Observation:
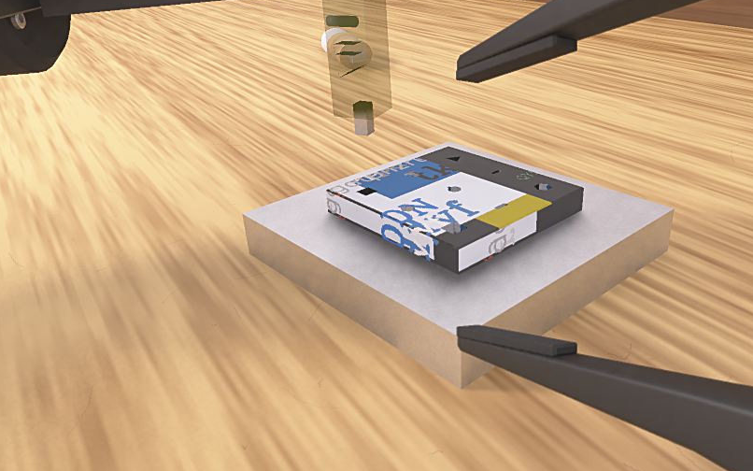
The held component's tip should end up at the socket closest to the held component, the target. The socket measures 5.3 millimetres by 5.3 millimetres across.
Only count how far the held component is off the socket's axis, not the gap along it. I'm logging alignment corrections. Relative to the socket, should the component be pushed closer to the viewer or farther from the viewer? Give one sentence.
It should be pushed closer to the viewer.
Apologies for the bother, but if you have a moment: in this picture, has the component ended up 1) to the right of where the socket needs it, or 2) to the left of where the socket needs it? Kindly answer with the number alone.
1
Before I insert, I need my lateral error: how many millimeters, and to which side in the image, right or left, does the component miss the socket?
0.9 mm, right
